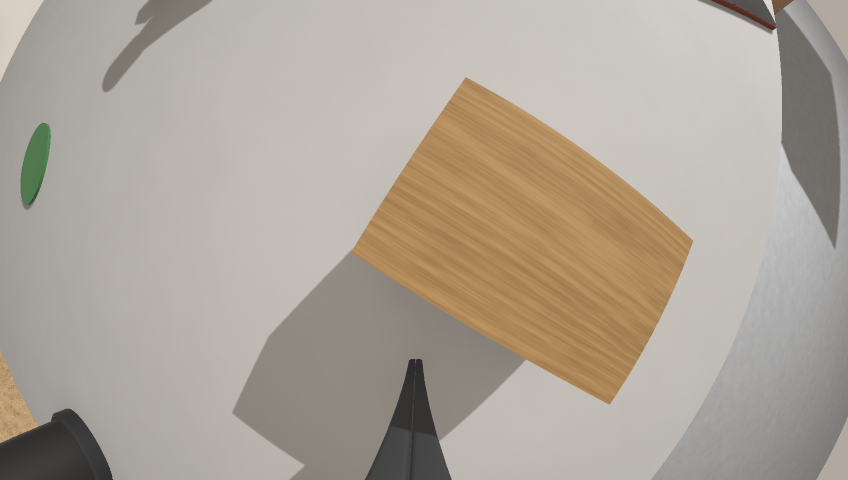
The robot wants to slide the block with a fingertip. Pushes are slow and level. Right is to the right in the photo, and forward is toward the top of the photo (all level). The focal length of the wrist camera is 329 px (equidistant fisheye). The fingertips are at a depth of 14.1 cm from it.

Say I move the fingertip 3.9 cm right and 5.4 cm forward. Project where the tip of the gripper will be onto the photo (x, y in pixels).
(504, 244)

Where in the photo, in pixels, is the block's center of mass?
(517, 249)

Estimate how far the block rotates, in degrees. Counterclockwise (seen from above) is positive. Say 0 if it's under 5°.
0

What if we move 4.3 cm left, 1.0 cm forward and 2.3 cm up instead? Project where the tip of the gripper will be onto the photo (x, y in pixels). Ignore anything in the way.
(305, 351)

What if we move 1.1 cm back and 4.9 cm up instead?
(408, 443)

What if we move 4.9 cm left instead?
(312, 358)

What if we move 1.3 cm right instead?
(445, 363)
